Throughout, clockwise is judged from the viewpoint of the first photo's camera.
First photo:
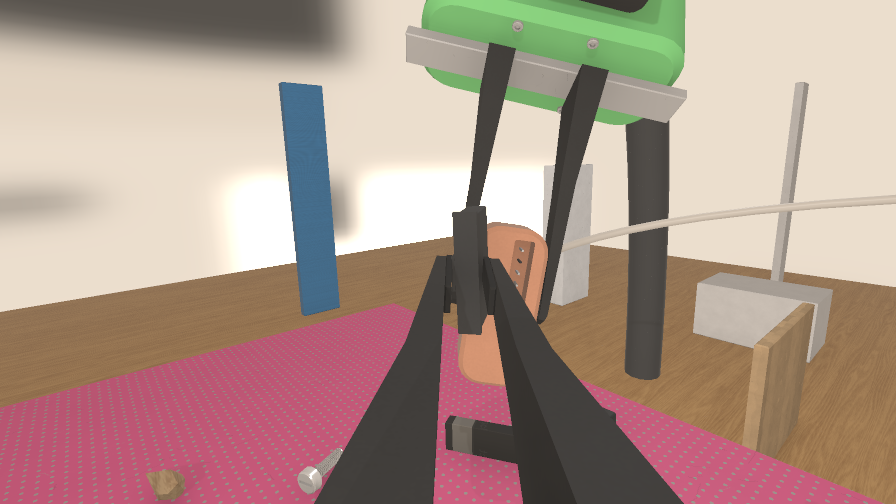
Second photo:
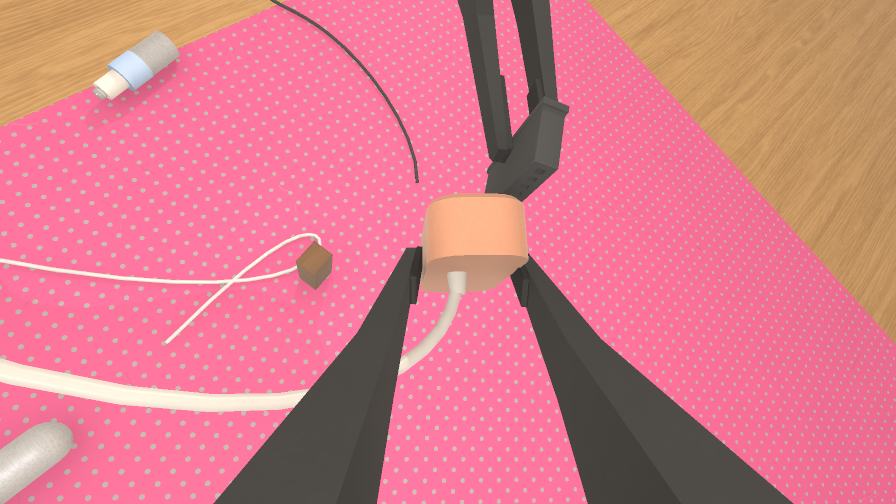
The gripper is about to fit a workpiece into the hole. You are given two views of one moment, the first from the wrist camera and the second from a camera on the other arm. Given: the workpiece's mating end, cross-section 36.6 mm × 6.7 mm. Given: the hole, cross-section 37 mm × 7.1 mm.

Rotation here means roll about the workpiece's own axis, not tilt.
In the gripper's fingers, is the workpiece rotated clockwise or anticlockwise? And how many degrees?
6 degrees anticlockwise
